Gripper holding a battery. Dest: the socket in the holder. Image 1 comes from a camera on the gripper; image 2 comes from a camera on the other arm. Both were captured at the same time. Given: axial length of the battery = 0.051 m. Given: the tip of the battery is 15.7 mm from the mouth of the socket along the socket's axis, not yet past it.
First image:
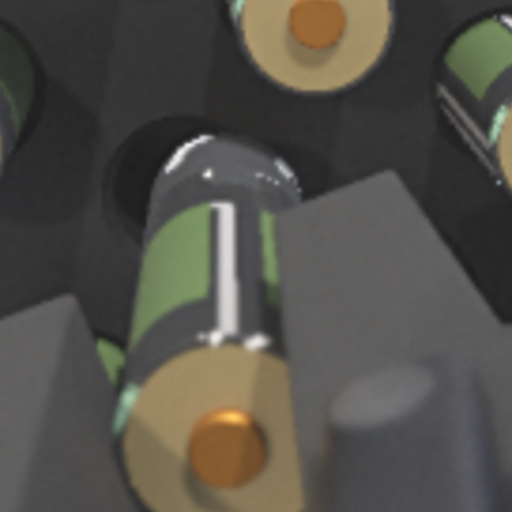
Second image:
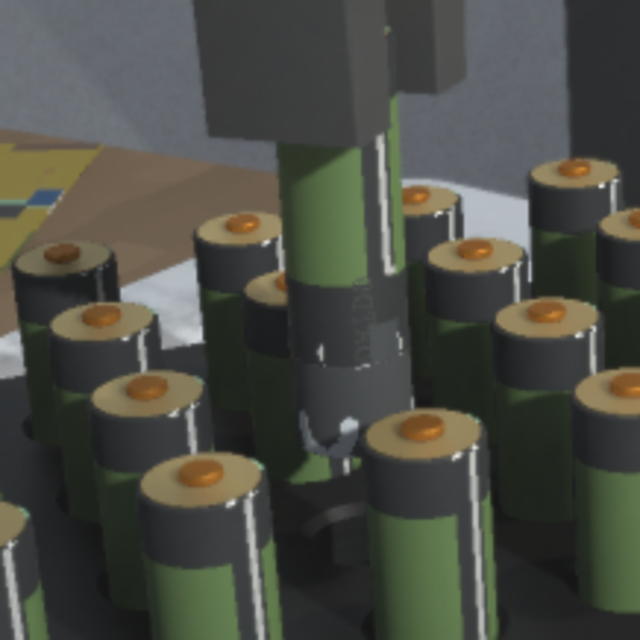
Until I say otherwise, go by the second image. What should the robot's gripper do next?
Shift the battery 0.5 mm right and 5.1 mm away from the camera. Then slide it straight in.
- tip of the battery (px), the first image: (225, 206)
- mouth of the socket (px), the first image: (183, 195)
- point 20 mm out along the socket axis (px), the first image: (185, 255)
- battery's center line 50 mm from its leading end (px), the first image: (227, 444)
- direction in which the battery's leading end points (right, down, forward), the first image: [0.00, -0.14, 0.99]
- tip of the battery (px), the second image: (355, 437)
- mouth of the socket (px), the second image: (367, 532)
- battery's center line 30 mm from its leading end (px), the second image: (341, 201)
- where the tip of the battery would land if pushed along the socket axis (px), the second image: (364, 551)
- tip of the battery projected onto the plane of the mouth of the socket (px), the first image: (220, 163)
